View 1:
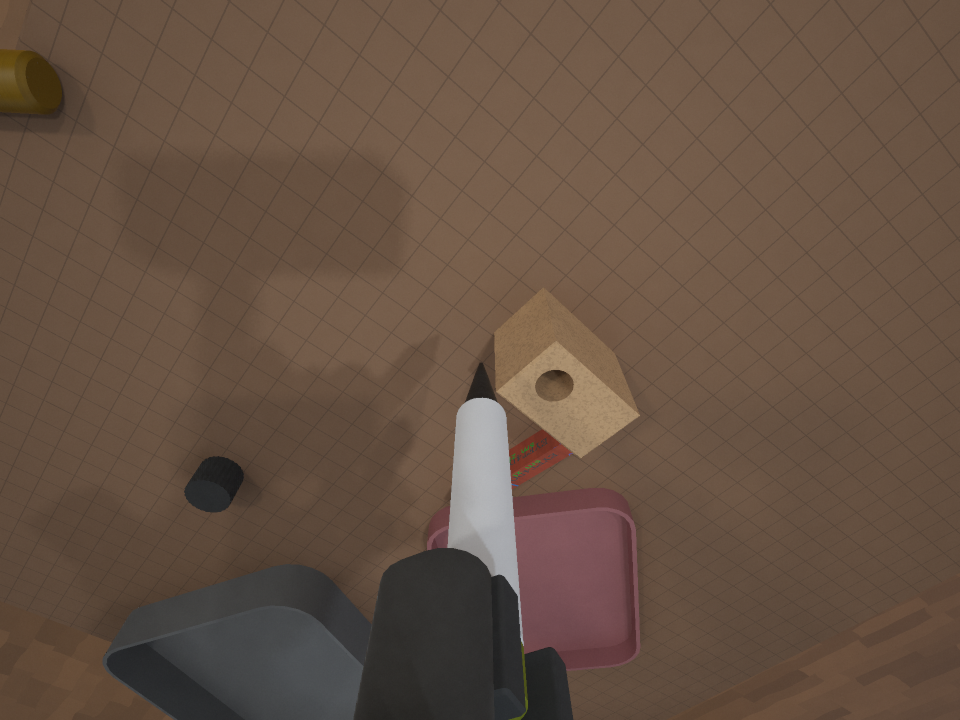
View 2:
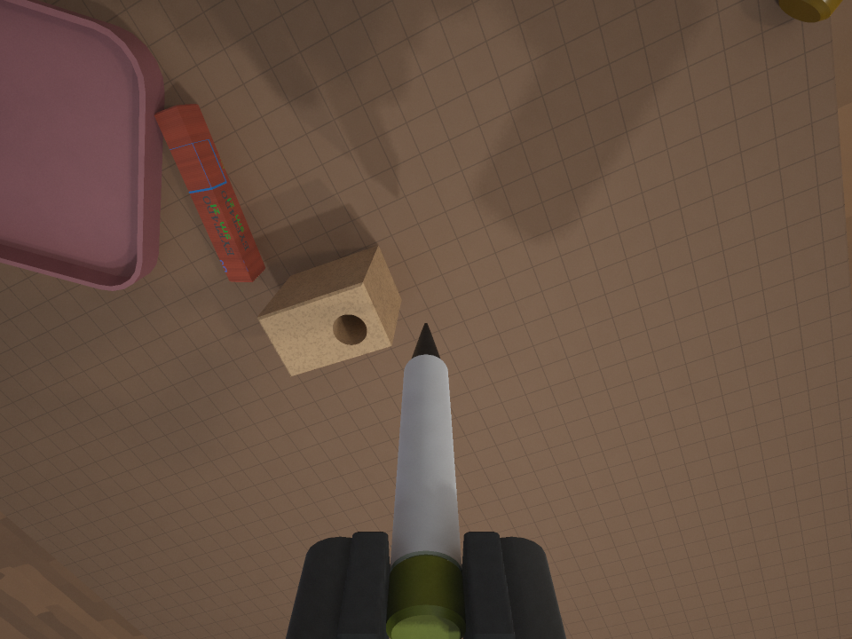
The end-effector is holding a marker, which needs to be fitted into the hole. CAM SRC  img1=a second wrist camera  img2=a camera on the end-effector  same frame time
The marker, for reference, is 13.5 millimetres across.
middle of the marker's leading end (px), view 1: [481, 364]
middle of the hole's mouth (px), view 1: [554, 386]
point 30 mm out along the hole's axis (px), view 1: [564, 437]
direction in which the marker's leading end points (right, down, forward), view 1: [0.00, -0.48, 0.88]
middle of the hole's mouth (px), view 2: [349, 330]
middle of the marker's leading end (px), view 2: [425, 324]
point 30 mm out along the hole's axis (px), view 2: [334, 368]
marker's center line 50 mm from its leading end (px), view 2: [425, 414]
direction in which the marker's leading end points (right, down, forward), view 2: [0.00, -0.48, 0.88]
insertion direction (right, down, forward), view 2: [0.04, -0.45, 0.89]
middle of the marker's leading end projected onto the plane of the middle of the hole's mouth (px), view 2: [428, 299]
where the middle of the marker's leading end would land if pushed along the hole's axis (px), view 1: [481, 332]
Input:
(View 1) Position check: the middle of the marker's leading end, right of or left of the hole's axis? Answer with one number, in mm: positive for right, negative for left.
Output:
-24
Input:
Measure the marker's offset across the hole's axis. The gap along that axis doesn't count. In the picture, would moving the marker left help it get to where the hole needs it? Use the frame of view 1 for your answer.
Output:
No
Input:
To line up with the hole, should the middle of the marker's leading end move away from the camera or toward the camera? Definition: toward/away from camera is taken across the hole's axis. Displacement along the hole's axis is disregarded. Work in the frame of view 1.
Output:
away
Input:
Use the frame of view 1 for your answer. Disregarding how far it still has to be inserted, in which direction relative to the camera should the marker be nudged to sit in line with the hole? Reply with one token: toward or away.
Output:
away
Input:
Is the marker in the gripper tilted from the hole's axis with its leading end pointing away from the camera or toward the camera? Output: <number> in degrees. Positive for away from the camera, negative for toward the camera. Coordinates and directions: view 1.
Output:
+3
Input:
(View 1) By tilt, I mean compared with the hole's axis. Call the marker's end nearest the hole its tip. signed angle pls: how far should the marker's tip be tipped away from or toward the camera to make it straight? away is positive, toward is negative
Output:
-3°
